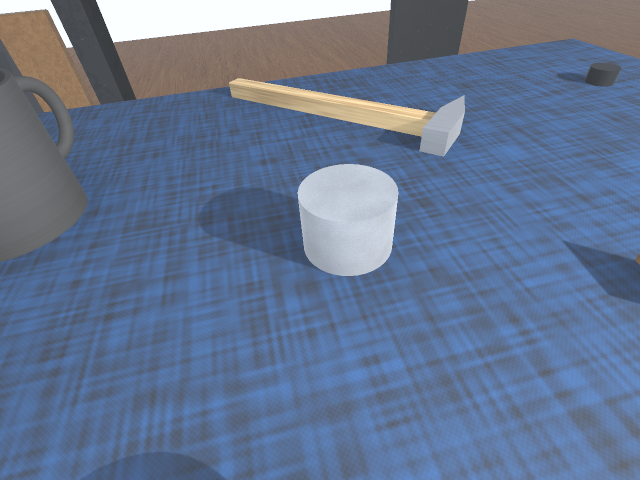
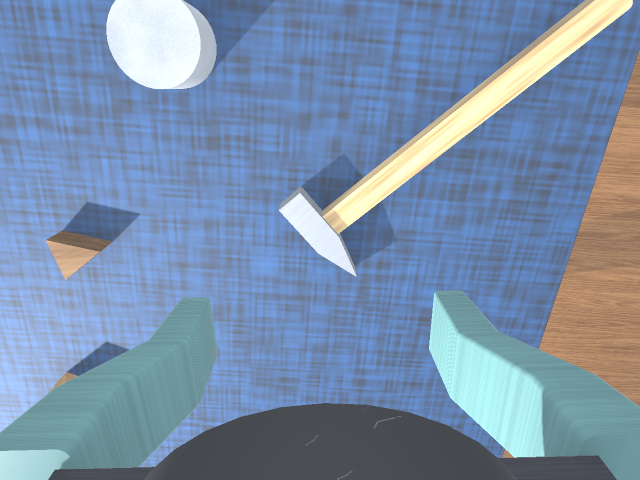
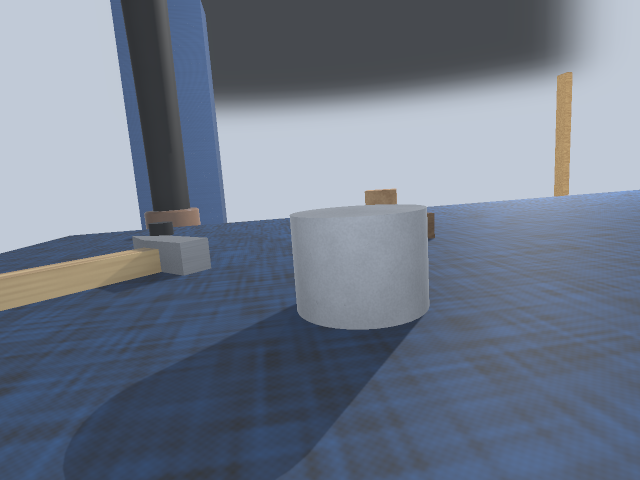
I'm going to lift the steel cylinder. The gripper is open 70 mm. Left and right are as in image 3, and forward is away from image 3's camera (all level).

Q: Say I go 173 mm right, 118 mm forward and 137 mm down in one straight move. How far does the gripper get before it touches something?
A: All the way
